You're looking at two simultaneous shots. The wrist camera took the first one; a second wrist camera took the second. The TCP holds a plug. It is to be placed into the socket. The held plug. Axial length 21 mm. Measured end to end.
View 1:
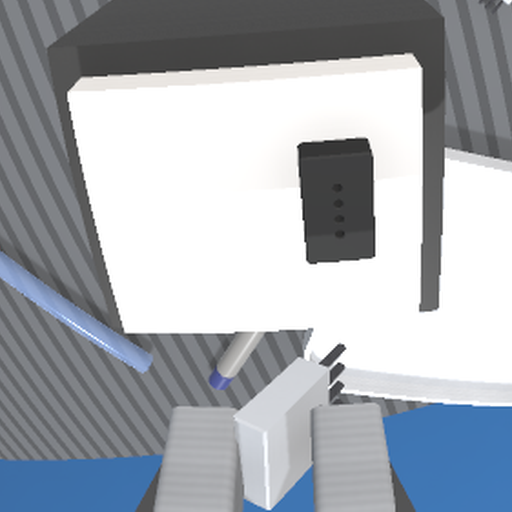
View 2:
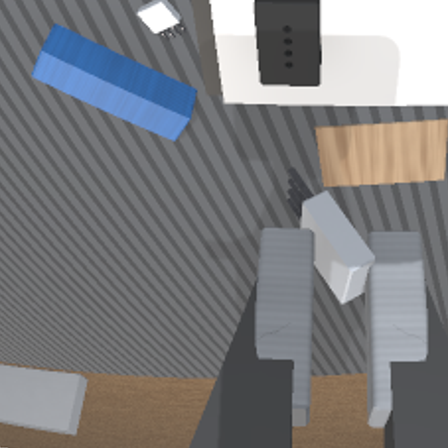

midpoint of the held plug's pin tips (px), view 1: [340, 375]
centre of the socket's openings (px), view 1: [338, 212]
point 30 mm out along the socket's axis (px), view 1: [353, 313]
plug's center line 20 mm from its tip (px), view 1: [256, 461]
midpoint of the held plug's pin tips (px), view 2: [290, 185]
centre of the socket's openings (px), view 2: [288, 47]
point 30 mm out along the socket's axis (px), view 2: [278, 153]
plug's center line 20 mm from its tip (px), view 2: [354, 277]
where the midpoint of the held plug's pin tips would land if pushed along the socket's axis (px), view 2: [300, 36]
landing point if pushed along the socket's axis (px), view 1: [324, 227]
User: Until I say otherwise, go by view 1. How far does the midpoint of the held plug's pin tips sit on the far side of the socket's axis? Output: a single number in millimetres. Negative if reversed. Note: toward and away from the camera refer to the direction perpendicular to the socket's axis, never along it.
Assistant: 3.1
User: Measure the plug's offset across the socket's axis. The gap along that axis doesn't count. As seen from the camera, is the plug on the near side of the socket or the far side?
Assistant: far
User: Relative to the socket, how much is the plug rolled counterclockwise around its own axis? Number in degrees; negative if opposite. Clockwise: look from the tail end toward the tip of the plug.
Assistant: -2.2
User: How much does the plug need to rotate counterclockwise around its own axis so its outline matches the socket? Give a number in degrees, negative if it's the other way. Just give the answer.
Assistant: 2.2
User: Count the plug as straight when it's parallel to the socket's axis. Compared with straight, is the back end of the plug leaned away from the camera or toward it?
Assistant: Toward the camera
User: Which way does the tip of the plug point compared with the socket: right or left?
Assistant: Right
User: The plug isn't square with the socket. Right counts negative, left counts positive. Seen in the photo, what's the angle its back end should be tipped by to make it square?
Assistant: -31.8°
